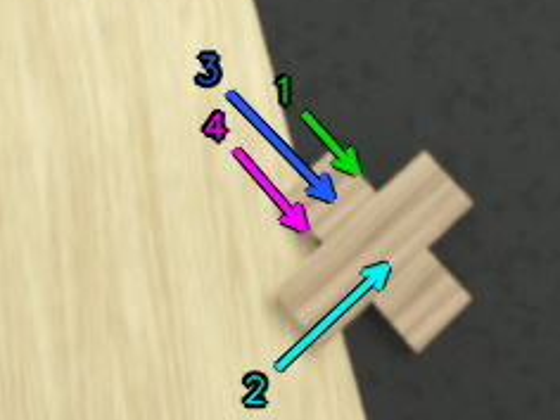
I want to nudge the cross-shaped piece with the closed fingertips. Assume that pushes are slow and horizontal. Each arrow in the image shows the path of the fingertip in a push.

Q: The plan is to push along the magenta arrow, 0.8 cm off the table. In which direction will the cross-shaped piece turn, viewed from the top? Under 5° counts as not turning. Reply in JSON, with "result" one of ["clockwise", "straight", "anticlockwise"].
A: {"result": "anticlockwise"}
